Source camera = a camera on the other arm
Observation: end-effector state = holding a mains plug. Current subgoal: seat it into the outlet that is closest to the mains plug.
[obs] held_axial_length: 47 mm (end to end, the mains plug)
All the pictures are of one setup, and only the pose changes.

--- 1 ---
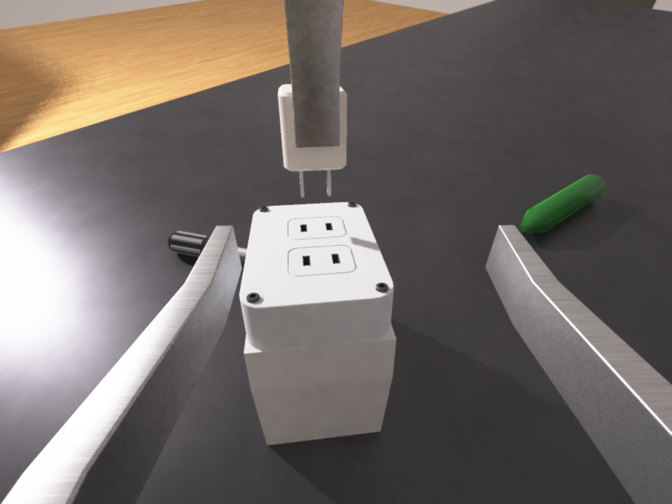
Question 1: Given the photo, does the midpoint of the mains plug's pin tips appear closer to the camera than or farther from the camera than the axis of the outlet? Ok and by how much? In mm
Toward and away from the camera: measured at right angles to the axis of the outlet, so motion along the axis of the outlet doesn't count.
0 mm
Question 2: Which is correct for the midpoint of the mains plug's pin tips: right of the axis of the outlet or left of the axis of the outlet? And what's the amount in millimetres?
0 mm
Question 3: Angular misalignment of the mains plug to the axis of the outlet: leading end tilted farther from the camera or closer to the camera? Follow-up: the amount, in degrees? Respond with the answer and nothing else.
0°
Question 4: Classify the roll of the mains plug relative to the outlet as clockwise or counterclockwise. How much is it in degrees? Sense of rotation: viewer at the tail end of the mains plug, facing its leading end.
0°

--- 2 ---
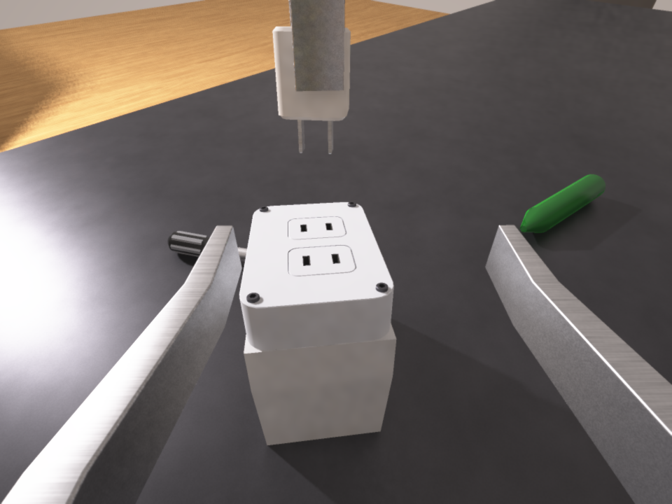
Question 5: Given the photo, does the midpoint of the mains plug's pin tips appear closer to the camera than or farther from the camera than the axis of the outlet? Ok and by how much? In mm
Closer, 3 mm
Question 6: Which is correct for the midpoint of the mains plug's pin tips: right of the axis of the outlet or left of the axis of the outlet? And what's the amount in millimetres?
Right, 1 mm
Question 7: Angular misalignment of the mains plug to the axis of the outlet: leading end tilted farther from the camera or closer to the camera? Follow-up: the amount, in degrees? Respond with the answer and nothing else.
0°
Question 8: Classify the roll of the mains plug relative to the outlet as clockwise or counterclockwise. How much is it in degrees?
Clockwise, 12°

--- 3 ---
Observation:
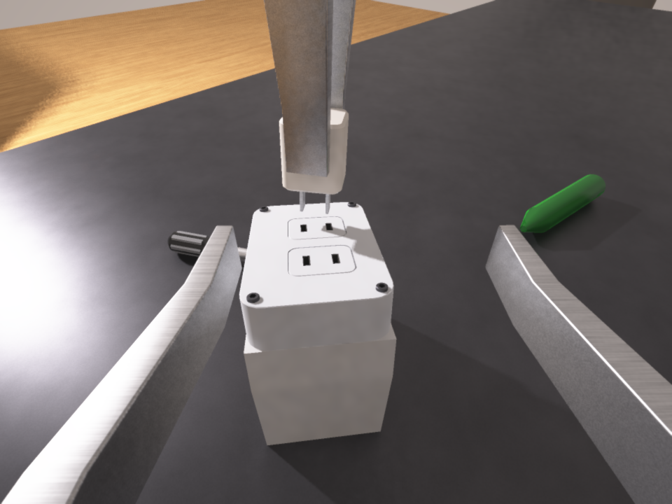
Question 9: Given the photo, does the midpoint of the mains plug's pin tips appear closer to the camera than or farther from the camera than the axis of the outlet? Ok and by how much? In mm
Farther, 4 mm
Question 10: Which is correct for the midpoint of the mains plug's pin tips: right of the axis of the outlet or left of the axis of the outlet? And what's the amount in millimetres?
0 mm
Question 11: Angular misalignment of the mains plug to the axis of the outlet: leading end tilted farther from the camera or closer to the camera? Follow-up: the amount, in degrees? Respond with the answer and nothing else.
Farther, 5°
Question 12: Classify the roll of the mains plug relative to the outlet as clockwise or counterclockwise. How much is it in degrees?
Clockwise, 13°

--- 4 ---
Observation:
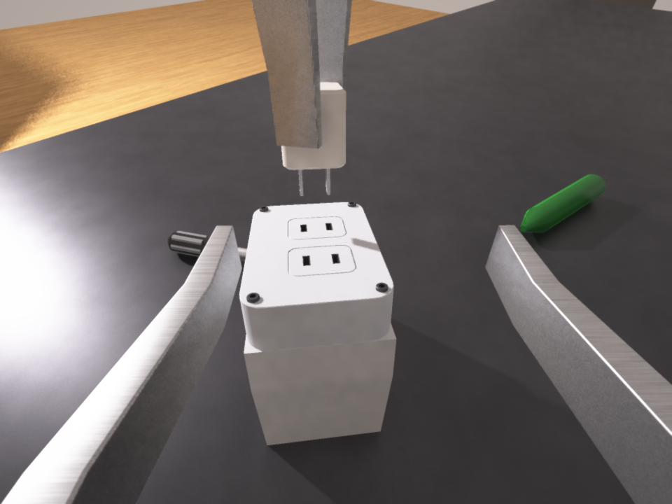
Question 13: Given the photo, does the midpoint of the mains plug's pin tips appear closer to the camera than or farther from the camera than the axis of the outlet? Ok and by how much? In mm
0 mm
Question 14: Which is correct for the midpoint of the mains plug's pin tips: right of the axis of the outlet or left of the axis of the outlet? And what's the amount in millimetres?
0 mm
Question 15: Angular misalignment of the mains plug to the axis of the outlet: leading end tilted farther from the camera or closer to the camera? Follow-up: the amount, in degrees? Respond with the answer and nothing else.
0°
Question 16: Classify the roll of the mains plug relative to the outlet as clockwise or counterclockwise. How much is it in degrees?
0°

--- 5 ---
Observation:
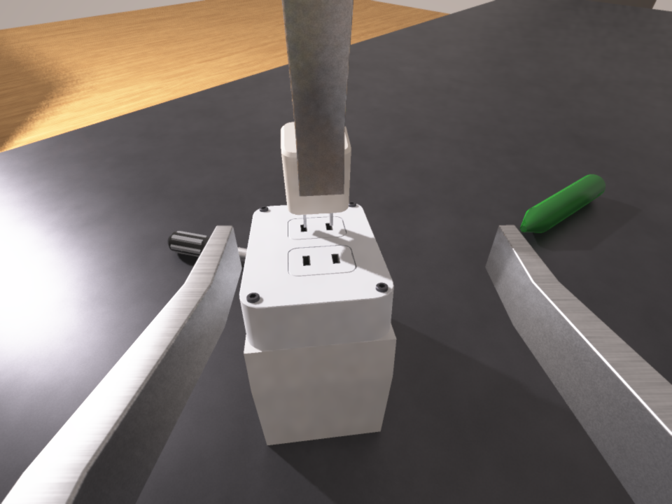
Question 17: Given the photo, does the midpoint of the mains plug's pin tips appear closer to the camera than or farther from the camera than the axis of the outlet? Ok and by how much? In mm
Closer, 2 mm
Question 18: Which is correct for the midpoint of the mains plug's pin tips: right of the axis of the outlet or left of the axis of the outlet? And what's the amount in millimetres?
Right, 1 mm
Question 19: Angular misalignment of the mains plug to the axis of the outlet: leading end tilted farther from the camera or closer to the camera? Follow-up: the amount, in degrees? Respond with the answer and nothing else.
Farther, 15°
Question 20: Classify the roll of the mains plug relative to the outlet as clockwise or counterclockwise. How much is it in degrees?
0°

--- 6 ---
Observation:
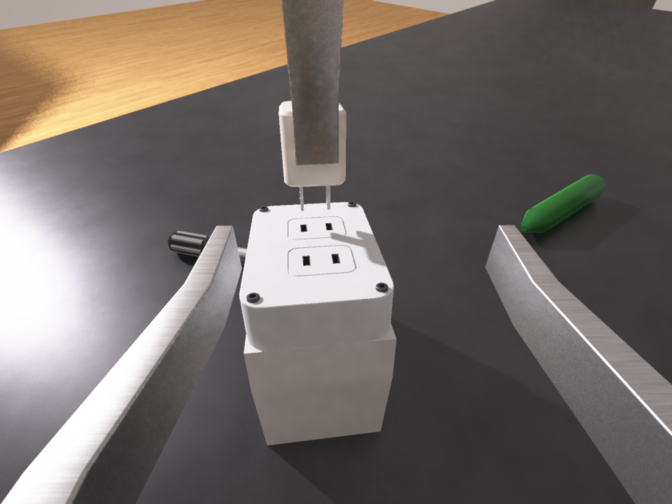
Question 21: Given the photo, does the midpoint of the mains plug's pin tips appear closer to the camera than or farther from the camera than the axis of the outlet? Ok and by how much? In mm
0 mm
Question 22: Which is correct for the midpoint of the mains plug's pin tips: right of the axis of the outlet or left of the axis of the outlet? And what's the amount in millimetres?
0 mm
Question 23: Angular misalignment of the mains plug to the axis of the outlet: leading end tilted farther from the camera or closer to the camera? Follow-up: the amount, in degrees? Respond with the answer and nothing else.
0°
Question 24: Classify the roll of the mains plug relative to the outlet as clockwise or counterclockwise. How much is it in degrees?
0°

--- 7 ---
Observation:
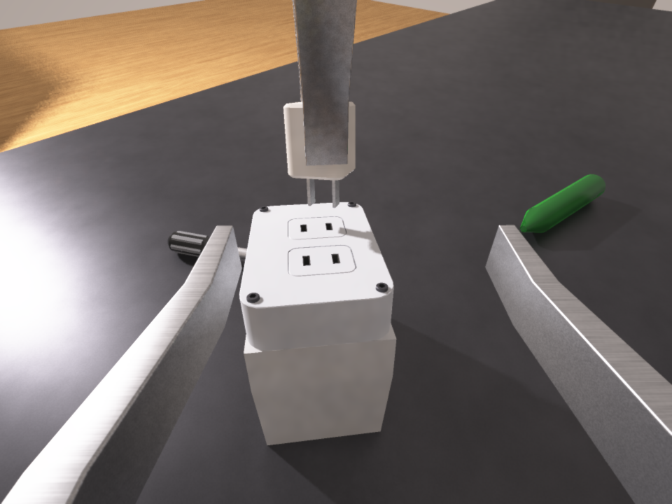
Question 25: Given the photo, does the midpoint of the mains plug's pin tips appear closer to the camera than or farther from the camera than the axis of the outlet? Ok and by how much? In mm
Farther, 2 mm
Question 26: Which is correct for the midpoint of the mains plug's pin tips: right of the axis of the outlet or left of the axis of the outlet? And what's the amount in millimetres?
Right, 4 mm
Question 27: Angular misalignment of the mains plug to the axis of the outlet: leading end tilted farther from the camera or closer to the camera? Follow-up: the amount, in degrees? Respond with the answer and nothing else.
Closer, 7°
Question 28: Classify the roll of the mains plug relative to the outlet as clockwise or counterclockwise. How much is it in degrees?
Clockwise, 24°

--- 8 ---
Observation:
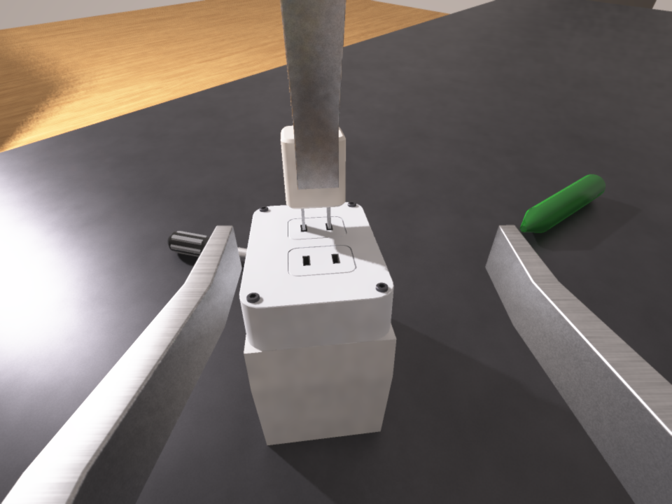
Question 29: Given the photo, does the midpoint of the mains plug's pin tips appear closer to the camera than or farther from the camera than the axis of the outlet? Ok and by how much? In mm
0 mm
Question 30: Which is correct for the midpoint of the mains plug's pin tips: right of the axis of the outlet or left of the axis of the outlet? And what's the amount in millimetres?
0 mm
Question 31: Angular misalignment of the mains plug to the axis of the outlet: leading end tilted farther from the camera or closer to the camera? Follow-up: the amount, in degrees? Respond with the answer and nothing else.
0°
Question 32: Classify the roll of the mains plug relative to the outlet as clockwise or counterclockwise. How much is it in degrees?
0°
